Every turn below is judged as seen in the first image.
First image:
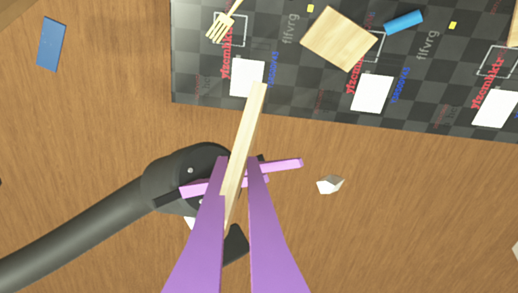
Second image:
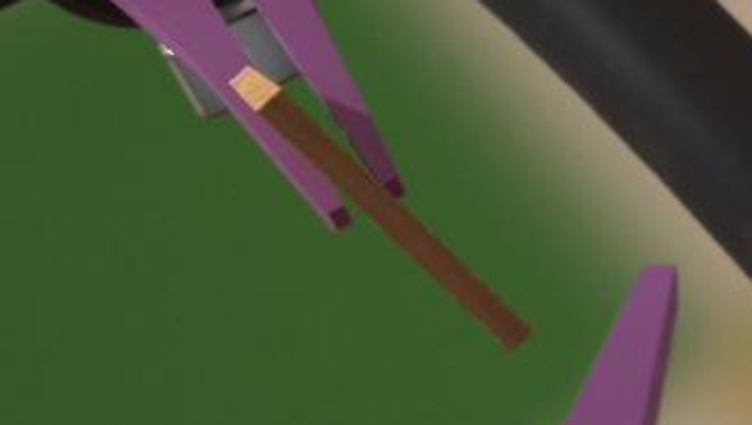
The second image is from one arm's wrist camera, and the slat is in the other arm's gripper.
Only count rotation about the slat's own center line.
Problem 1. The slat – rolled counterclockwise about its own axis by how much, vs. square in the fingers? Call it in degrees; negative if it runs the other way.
-16.2
